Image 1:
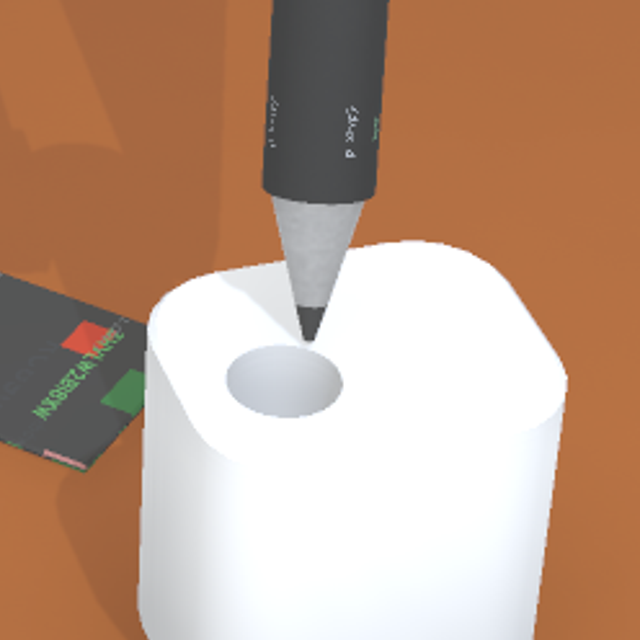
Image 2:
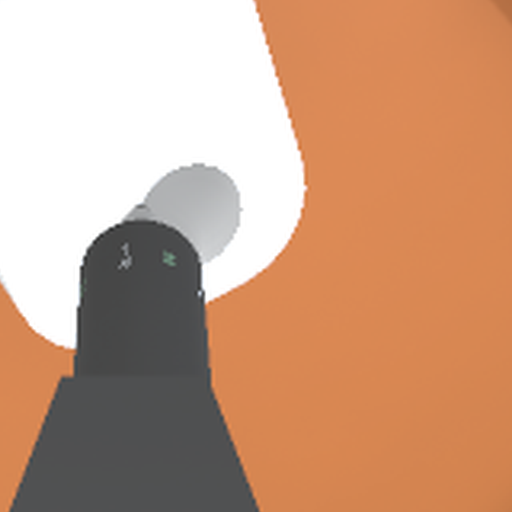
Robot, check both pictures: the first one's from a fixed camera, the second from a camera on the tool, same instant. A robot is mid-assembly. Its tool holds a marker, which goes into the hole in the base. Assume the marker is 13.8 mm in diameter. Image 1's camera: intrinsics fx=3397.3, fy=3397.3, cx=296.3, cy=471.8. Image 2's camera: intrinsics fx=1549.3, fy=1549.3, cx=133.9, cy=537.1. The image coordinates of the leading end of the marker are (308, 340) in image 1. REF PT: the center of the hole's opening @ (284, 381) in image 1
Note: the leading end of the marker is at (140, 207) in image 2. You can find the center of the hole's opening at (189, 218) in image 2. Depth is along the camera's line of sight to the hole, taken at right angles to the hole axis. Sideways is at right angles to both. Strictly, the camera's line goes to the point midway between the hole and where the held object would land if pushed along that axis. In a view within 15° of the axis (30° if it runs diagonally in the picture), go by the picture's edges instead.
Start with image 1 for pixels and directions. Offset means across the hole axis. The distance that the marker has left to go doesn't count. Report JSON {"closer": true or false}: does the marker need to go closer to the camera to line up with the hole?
{"closer": true}
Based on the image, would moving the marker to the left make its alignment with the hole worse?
No
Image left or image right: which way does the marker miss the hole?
Image right
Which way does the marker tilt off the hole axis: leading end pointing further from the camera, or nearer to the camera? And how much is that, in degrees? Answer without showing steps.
nearer, 20°
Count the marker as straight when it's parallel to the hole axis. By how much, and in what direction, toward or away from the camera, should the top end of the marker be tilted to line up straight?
20° toward the camera
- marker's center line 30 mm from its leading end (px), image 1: (324, 100)
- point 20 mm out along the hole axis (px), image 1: (293, 247)
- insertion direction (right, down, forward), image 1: [-0.05, 0.77, 0.64]
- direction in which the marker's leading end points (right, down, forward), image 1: [-0.06, 0.94, 0.34]
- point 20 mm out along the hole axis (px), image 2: (254, 286)
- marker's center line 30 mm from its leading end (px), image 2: (141, 322)
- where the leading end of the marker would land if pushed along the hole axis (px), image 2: (137, 204)
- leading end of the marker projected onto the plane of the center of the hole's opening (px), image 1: (308, 347)
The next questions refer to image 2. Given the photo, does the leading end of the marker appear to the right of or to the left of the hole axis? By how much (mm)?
left, 3.5 mm
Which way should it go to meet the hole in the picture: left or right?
Right
